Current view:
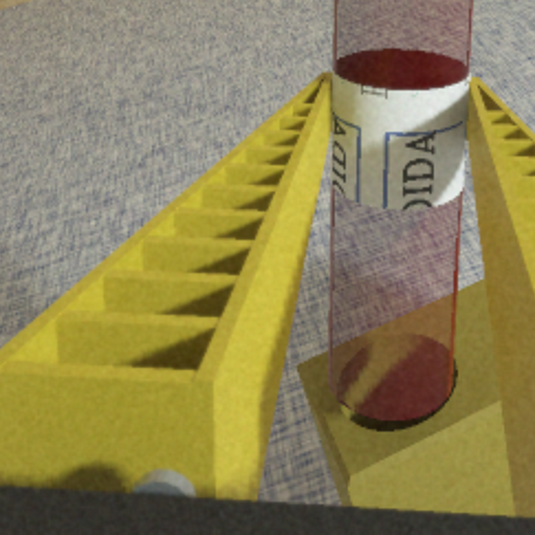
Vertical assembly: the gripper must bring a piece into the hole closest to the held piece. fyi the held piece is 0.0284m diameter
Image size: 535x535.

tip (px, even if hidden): (389, 380)
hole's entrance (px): (396, 379)
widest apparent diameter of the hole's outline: 124 px
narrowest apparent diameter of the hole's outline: 93 px
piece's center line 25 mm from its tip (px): (393, 282)
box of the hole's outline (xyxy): [336, 333, 457, 431]
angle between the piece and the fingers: 90 degrees
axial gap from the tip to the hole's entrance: 10 mm
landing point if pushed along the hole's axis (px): (398, 412)
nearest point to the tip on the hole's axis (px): (388, 348)
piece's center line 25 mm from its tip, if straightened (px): (365, 293)
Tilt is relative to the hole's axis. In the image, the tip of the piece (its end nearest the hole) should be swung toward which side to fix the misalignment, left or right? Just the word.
right
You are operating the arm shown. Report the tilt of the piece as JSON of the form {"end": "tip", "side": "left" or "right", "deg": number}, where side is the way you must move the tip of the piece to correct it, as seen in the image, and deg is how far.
{"end": "tip", "side": "right", "deg": 15}
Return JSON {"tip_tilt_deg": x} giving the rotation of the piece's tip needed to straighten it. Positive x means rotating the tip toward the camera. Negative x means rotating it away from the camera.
{"tip_tilt_deg": -5}
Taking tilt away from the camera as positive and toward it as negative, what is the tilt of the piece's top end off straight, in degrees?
+5°
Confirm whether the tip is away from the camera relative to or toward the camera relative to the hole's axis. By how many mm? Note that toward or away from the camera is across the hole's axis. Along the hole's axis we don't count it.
10 mm toward
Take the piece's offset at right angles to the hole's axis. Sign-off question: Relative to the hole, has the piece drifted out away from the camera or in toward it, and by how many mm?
In toward the camera, 10 mm
